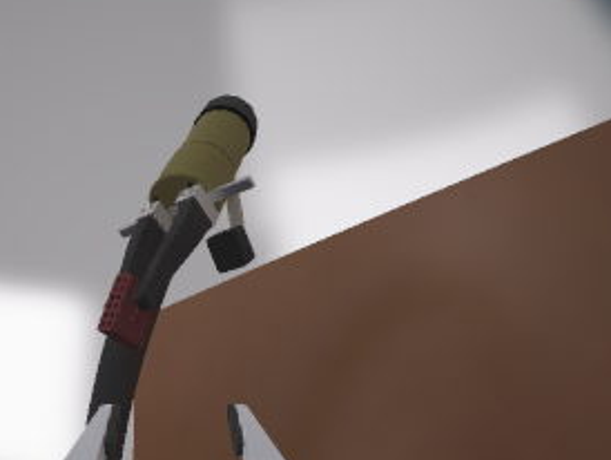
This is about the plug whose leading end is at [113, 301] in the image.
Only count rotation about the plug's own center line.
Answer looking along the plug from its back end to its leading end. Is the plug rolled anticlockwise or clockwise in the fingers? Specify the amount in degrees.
anticlockwise, 13°

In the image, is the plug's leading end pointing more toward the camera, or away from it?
toward
